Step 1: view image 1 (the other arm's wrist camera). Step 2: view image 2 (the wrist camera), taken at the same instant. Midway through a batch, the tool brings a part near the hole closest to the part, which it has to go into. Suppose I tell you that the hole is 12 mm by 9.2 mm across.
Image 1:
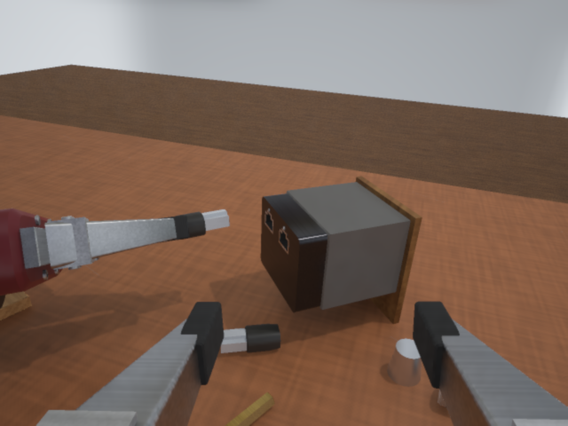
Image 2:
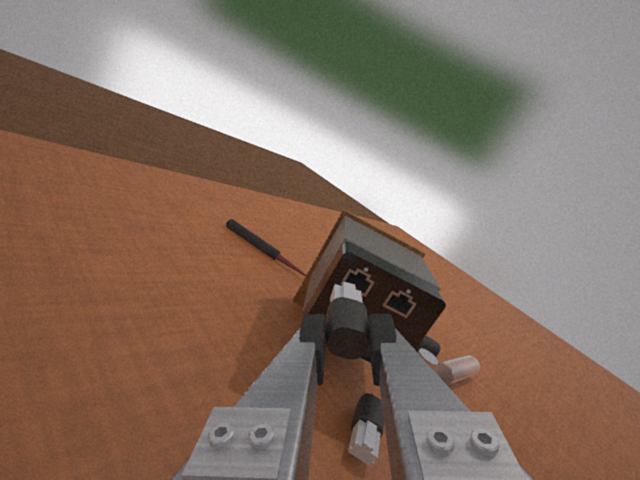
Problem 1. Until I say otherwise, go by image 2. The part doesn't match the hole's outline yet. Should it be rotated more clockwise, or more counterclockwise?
It should be rotated more clockwise.
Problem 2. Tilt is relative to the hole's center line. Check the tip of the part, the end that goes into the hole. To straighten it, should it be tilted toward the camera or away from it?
Away from it
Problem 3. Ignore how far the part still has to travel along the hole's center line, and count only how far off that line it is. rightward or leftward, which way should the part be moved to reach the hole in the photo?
rightward
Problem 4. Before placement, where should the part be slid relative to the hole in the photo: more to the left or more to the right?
It should be slid more to the right.
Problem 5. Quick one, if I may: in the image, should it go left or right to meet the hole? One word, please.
right
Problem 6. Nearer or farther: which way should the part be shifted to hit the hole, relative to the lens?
Farther
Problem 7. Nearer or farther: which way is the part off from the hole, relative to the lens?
Nearer
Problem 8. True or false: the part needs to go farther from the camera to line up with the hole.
True
